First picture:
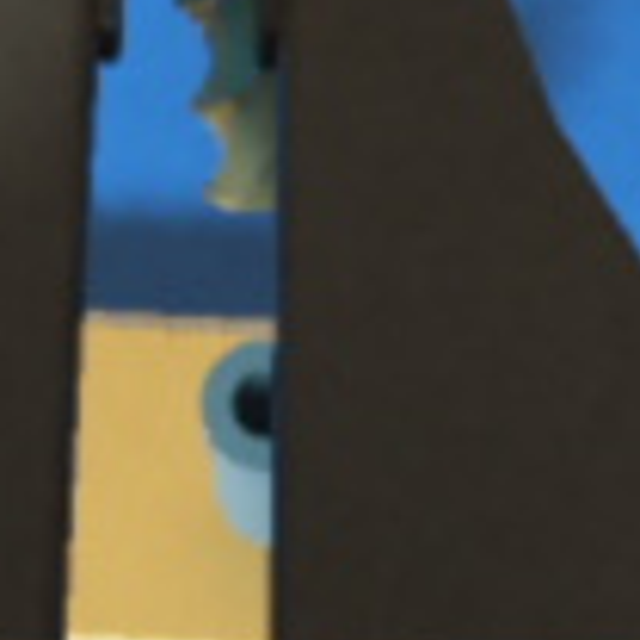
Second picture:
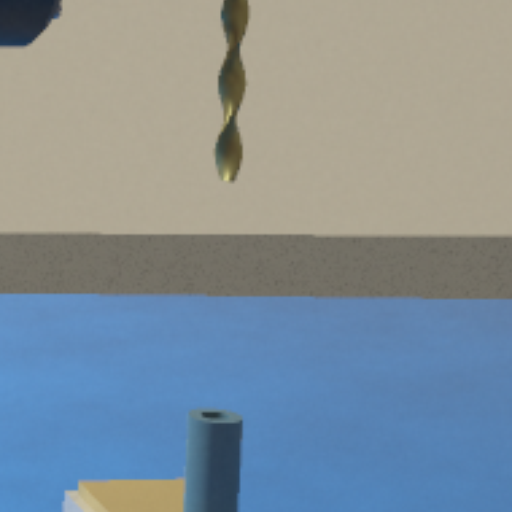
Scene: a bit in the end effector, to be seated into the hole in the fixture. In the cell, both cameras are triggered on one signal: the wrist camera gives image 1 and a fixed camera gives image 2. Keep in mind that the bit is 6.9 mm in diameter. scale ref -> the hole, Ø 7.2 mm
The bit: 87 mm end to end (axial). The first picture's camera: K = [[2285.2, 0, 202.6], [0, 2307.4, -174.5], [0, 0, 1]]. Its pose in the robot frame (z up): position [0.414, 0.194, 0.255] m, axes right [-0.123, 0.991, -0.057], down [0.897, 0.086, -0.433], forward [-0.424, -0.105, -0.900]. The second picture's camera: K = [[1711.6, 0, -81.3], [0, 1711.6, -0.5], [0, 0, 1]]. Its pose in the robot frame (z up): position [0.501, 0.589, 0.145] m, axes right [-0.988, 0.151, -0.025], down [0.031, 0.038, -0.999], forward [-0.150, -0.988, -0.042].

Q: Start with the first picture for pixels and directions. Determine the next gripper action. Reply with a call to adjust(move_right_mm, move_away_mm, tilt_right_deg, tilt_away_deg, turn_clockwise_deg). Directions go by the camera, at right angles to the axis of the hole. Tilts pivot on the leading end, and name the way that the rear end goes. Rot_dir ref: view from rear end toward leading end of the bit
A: adjust(0.0, 0.1, 0, 0, 0)
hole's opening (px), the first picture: (266, 403)
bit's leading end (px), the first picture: (245, 193)
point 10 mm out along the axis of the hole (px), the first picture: (263, 375)
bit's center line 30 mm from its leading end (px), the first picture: (227, 32)
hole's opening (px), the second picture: (215, 415)
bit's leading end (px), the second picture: (227, 180)
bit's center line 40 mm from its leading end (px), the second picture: (235, 19)
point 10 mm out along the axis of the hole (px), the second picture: (217, 375)
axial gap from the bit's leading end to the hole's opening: 59.1 mm
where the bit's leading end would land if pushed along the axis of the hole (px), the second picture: (215, 415)
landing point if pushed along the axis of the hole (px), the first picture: (266, 404)
